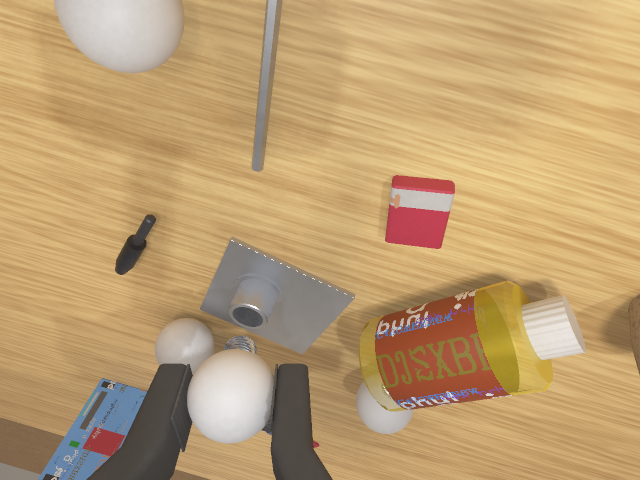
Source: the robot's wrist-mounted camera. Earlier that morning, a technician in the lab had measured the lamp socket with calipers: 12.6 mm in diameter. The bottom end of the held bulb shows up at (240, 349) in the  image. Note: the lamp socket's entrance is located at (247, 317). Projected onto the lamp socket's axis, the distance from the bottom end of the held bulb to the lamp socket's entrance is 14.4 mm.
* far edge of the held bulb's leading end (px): (236, 362)
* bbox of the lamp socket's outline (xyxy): [232, 307, 263, 326]
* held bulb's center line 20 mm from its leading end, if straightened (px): (220, 400)
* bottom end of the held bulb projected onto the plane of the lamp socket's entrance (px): (253, 317)
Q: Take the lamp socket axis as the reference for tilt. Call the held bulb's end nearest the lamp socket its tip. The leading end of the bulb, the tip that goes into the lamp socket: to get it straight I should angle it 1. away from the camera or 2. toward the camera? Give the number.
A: 2
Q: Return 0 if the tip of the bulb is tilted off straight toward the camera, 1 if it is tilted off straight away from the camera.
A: 1
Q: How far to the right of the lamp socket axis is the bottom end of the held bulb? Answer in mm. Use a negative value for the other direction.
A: +2.0
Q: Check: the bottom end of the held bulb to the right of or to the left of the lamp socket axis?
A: right
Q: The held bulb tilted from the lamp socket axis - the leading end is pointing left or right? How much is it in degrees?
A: 6° left
